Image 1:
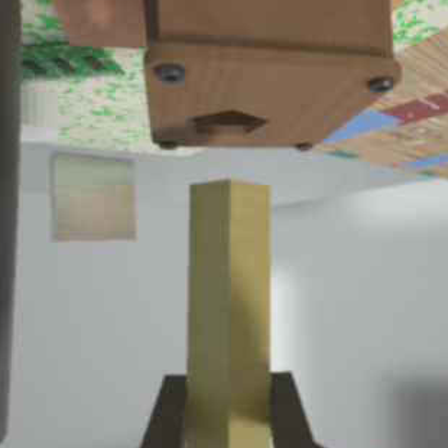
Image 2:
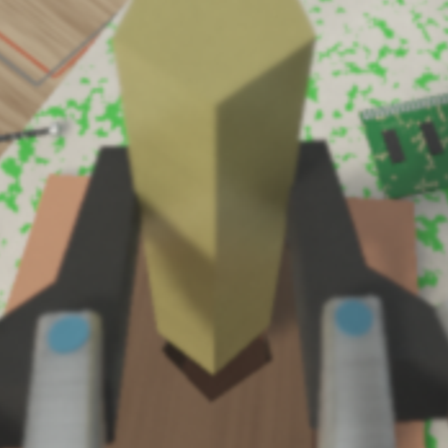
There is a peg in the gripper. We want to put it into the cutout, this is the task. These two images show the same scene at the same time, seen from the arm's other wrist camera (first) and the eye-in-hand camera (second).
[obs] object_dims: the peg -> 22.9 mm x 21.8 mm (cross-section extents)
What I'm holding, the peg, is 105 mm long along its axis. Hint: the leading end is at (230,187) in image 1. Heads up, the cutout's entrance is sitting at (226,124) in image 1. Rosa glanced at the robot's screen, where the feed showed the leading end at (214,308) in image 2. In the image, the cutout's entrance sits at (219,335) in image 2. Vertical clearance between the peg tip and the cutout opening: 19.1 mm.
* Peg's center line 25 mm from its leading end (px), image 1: (229,272)
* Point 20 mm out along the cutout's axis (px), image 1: (229,190)
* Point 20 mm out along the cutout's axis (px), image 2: (215,302)
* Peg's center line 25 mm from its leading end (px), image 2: (214,265)
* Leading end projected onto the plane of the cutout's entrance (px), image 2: (218,339)
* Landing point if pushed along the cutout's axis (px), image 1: (227,123)
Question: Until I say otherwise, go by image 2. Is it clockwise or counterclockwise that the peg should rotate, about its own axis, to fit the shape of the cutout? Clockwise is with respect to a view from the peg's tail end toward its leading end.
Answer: Clockwise
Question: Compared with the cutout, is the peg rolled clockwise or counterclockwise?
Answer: Counterclockwise
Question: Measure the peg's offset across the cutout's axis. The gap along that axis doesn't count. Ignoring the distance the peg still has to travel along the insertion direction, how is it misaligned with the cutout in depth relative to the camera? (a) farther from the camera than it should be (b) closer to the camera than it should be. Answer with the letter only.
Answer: b
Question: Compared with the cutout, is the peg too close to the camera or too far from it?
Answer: Too close
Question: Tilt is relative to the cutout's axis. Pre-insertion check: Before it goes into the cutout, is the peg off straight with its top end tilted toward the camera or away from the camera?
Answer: Its top end is tilted 2.6° toward the camera.
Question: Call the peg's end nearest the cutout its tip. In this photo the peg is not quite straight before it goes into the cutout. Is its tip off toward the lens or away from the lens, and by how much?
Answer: Away from the lens, 2.6°
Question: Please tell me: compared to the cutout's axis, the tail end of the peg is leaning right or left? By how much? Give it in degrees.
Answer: Right, 2.7°
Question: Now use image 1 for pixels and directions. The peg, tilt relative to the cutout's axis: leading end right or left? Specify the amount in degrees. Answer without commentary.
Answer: Right, 3.1°
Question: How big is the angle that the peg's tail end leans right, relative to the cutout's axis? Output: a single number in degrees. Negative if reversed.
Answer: -3.1
